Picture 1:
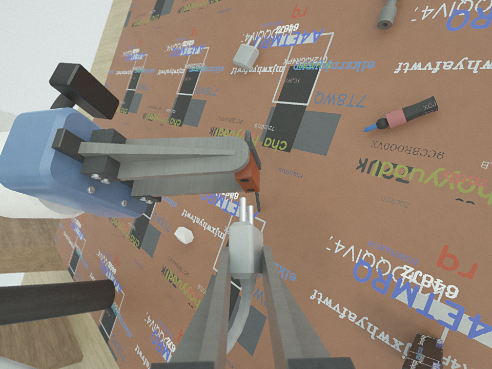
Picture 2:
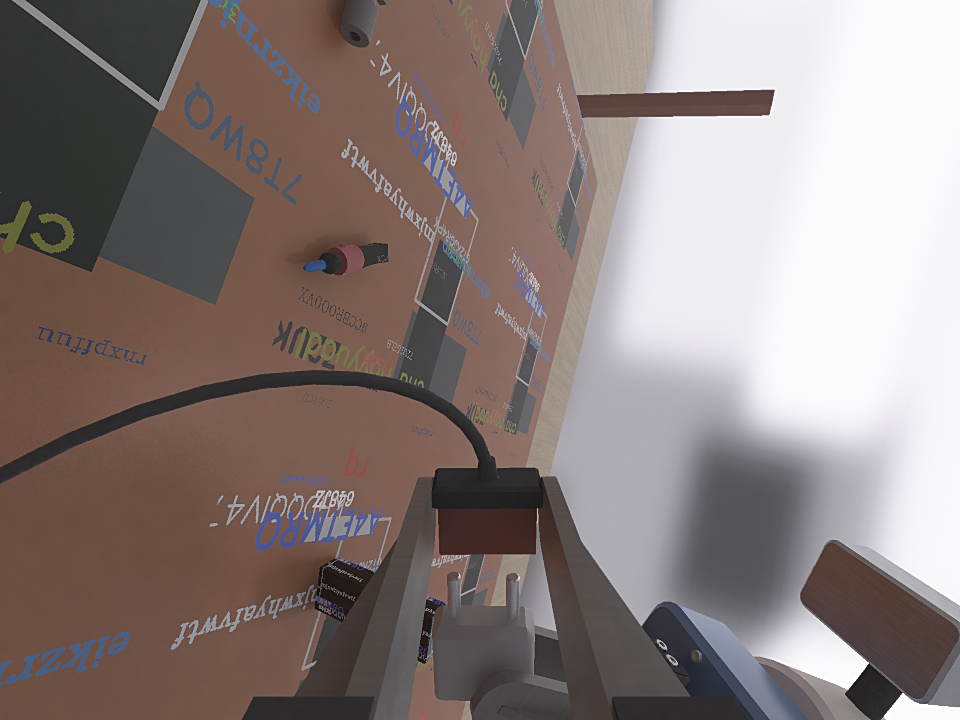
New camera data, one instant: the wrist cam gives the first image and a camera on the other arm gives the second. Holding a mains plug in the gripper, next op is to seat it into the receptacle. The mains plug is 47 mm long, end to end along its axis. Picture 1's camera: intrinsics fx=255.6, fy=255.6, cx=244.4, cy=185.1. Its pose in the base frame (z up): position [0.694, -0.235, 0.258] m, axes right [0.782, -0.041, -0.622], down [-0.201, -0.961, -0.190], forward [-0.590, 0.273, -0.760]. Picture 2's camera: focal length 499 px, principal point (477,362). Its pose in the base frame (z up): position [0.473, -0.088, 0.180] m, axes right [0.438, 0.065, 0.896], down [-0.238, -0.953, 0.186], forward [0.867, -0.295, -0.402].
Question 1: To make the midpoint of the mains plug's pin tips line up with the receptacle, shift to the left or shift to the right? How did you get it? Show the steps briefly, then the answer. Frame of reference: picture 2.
Tip at (483,575), receptacle at (487,544)
Gap along the axis ≈ 10.6 mm
Pushed straight in, it lands at (483,547)
Its miss has a component of 4.2 px to the left
Scale that way ≈ 3.18 px/mm
Offset = 4.2 / 3.18 = 1.3 mm
=> Right
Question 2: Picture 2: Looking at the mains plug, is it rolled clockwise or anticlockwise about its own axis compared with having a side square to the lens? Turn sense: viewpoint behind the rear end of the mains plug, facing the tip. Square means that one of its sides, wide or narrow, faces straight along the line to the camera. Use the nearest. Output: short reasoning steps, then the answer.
Across its tip, its midline runs from (447,575) to (519,576)
Square to the camera, that would run from (447,575) to (519,575)
So it's rolled about 2° anticlockwise
=> Anticlockwise
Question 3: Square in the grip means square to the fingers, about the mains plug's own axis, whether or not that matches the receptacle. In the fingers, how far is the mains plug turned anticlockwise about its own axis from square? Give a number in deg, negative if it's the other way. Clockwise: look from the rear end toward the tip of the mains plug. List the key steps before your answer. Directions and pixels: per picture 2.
Across its tip, its midline runs from (447,575) to (519,576)
Square in the fingers, that would run from (447,581) to (518,570)
So it's rolled about 15° anticlockwise
=> 15
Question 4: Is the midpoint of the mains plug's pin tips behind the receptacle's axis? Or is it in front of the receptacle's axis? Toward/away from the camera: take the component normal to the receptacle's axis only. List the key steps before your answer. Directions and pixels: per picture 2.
Picture 2: tip at (483,575), receptacle at (487,544)
Picture 1: tip at (246,202), receptacle at (248,185)
Let g be the gap along the axis, d the offset away from picture 2's camera, and s the offset to the right in picture 2
s ≈ -1.3 mm
In picture 2 it looks 9.4 mm out along the axis: 0.8 g - 0.6 d = 9.4
In picture 1 it looks -1.1 mm across the axis (right is positive): 0.98 d - 0.21 s = -1.1
Solving: g = 10.7 mm, d = -1.4 mm
=> In front
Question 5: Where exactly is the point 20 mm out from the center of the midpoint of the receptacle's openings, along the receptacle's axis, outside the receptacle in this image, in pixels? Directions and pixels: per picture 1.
(248,215)
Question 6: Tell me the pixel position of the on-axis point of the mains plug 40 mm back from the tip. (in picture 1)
(247,267)
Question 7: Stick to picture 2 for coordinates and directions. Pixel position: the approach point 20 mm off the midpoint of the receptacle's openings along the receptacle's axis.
(487,596)
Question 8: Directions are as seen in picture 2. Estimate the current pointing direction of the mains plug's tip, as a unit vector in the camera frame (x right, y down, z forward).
[-0.01, -0.96, -0.28]
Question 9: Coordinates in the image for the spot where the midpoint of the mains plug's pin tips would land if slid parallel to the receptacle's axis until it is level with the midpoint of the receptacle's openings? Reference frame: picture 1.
(246,186)
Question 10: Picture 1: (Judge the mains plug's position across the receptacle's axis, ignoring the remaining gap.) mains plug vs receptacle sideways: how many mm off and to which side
1.1 mm, left
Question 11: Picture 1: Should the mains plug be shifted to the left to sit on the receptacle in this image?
No
